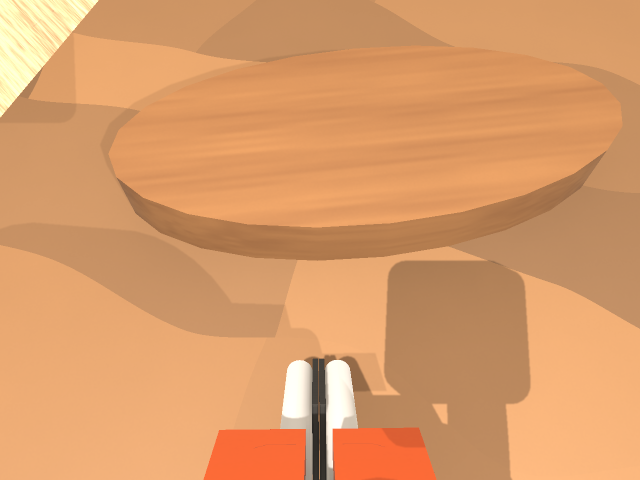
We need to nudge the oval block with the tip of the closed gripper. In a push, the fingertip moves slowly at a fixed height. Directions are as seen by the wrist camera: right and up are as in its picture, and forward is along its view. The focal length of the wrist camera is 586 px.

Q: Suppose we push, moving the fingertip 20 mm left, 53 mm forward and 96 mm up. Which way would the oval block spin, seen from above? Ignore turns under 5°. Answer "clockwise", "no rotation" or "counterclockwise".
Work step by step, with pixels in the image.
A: The push goes from [318, 392] to [265, 101].
In the image, it goes mostly up.
The center of mass is at [368, 148].
The push's line passes left of the center of mass.
Pushing up, left of the center of mass, turns it clockwise.
Answer: clockwise

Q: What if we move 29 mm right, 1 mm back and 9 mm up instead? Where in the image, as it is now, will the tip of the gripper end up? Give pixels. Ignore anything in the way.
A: [421, 362]

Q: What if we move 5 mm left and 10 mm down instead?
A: [300, 426]
